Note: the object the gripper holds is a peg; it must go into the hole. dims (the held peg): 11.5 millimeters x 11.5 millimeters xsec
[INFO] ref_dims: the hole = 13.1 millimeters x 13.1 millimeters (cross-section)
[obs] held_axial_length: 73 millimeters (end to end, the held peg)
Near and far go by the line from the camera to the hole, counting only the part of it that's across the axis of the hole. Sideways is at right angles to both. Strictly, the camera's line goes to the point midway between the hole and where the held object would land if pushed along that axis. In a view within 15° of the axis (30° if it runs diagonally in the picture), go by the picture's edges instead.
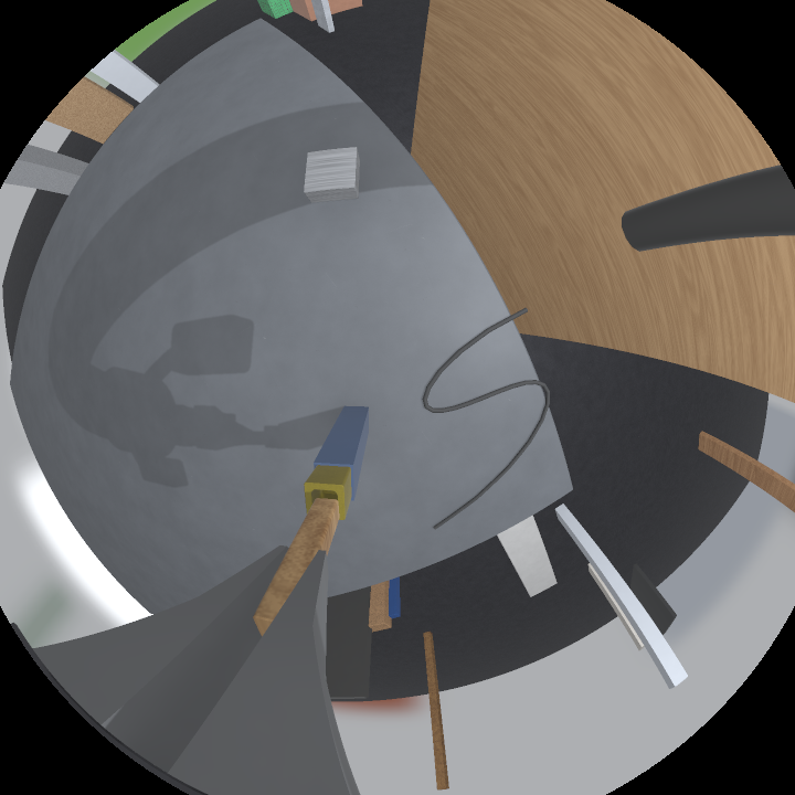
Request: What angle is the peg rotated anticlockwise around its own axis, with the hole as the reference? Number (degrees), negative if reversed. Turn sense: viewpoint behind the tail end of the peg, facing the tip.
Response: 1

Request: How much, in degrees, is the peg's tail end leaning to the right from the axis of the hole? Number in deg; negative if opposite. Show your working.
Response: Tip at (327, 508)
50 mm back along its center line: (297, 579)
If it were straight, that would be at (297, 579)
The difference has a component of 0.0 px to the left
At about 3.11 px/mm, that's 0.0 / 3.11 = 0.0 mm
Its tail end leans asin(0.0 / 50) = 0° that way
Final answer: 0

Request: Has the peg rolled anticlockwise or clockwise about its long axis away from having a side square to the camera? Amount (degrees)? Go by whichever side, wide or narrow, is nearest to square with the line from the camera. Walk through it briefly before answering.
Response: Across its tip, its midline runs from (316, 507) to (338, 509)
Square to the camera, that would run from (317, 504) to (337, 513)
So it's rolled about 24° anticlockwise
Final answer: Anticlockwise, 24 degrees

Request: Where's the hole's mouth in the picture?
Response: (324, 502)

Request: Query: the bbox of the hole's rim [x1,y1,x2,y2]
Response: [310, 489, 337, 514]

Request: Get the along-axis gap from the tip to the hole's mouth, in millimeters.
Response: 6.2 mm

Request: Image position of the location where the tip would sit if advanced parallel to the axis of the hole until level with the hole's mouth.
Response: (329, 502)
